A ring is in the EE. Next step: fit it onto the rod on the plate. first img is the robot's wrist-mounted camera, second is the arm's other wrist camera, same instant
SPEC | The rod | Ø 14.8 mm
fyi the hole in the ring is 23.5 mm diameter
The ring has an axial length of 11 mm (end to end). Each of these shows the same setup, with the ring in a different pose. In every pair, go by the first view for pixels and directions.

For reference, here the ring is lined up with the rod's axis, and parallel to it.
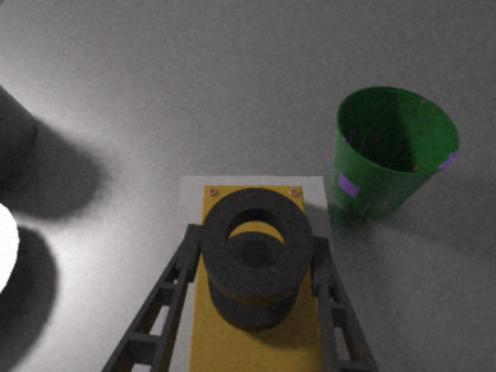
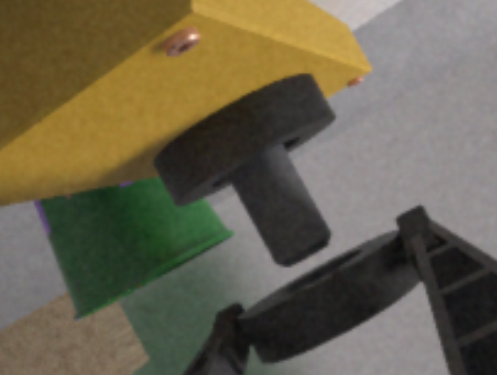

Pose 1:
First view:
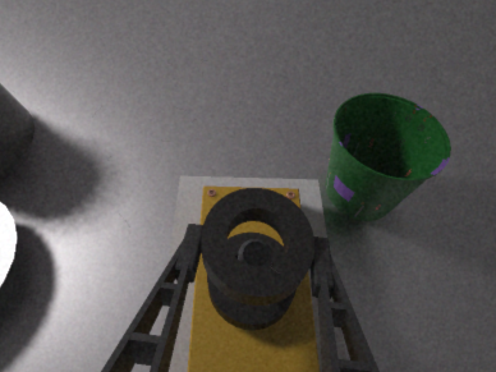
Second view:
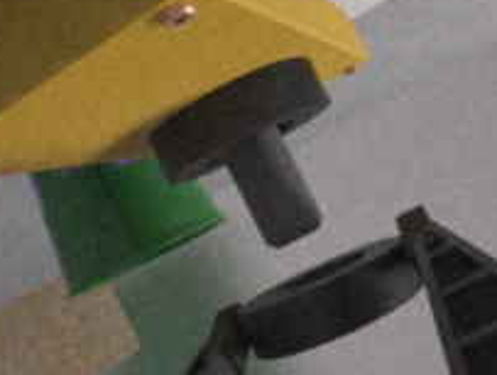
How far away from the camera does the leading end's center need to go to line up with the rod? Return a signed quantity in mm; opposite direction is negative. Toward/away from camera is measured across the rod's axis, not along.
1.7
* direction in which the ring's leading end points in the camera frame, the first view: [-0.07, 0.65, 0.75]
